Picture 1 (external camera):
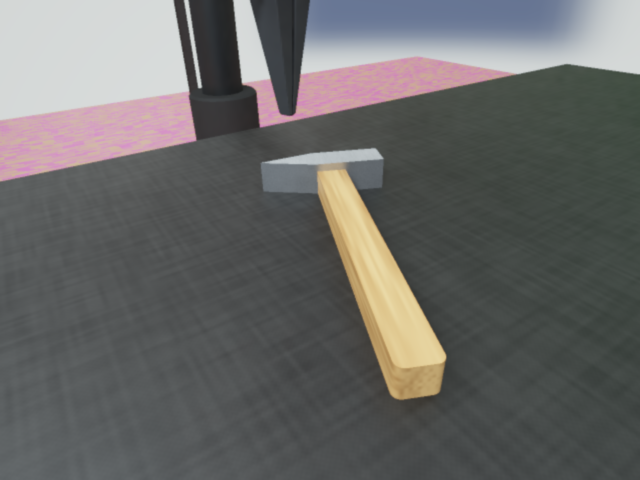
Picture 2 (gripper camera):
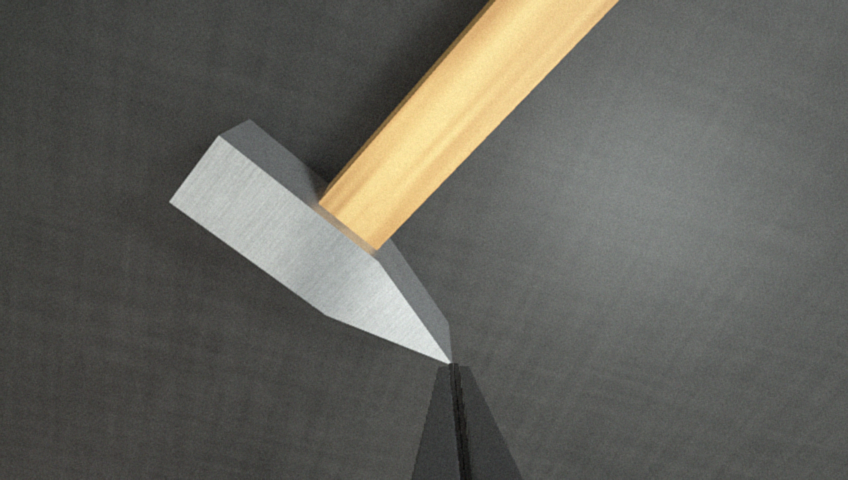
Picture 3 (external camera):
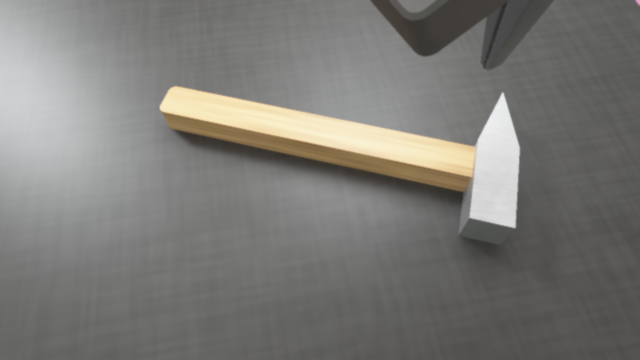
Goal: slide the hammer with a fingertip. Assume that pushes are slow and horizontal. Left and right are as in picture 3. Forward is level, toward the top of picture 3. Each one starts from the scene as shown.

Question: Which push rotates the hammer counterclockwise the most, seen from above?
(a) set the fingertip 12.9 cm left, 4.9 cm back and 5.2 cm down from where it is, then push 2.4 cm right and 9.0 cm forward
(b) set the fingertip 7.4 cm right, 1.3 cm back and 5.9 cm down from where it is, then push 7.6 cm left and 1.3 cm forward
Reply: (b)

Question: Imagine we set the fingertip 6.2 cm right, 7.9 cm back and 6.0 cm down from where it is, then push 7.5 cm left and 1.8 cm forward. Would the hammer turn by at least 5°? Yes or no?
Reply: Yes

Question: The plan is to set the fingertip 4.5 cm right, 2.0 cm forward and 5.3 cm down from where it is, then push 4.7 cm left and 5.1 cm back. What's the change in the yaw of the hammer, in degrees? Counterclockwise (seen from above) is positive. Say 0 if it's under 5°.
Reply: 26

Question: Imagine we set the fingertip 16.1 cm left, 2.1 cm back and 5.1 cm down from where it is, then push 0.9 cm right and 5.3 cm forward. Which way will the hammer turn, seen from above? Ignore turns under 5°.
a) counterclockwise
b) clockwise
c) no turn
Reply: b

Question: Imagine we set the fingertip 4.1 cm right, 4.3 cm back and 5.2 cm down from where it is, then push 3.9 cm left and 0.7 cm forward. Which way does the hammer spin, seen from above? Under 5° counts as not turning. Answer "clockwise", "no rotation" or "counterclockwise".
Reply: no rotation
